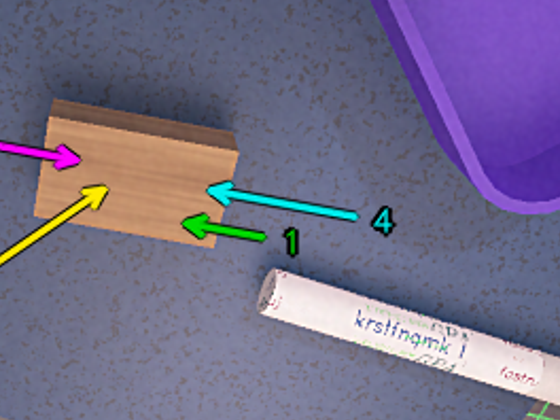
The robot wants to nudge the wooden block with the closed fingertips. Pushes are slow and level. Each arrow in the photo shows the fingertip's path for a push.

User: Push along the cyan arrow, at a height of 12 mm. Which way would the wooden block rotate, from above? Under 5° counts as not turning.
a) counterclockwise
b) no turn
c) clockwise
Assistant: b

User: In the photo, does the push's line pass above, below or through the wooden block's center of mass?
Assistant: Through it

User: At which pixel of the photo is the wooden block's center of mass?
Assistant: (134, 173)

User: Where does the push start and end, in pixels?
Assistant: From (354, 216) to (211, 190)
